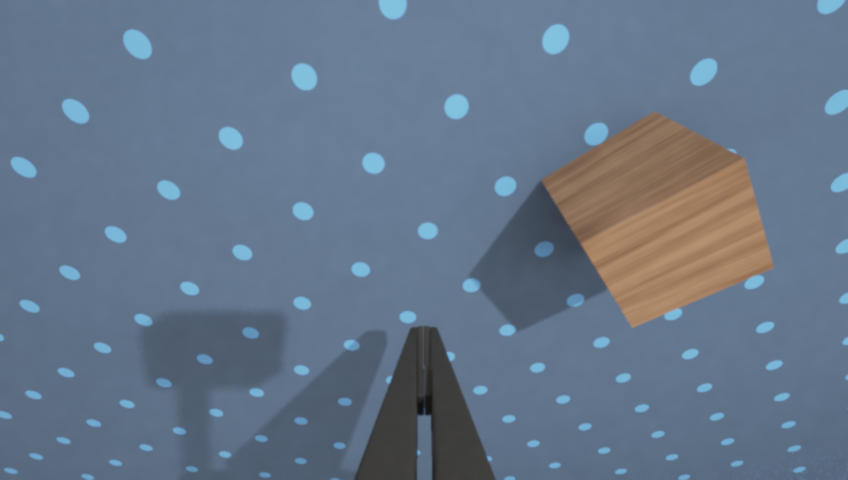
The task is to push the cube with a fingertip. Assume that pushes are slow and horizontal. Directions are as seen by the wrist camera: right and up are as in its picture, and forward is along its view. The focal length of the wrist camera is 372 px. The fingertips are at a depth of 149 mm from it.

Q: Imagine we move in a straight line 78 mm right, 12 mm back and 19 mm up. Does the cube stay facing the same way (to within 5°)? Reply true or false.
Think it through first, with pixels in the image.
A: The push goes from [423, 335] to [637, 292].
In the image, it goes mostly right.
The center of mass is at [643, 218]. Projected to the push's height, it's at [667, 243].
The push's line passes below the center of mass.
Pushing right, below the center of mass, turns it counterclockwise.
Answer: false
